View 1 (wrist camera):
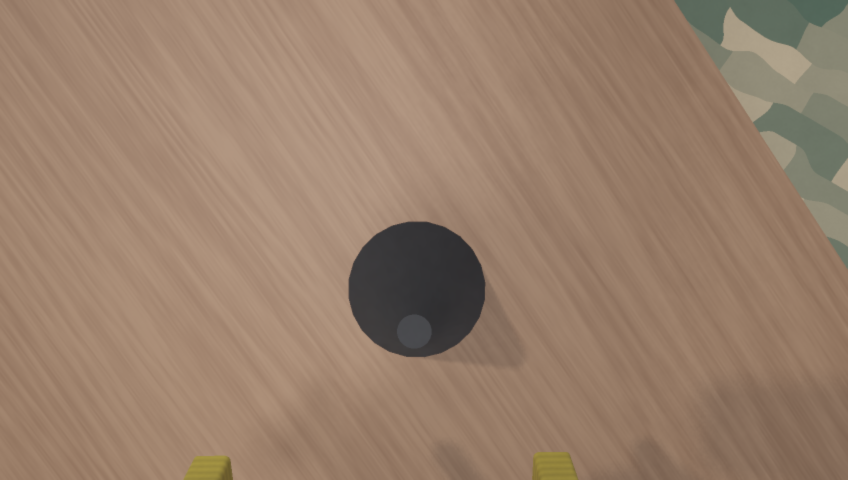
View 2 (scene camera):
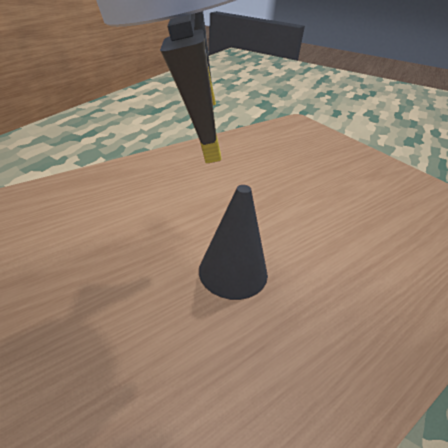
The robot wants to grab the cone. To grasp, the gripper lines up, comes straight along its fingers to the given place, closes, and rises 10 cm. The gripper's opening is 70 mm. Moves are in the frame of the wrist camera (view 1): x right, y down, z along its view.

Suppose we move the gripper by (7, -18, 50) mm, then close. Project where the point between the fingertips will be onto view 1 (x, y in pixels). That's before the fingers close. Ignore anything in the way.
(414, 354)

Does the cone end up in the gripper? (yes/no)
no
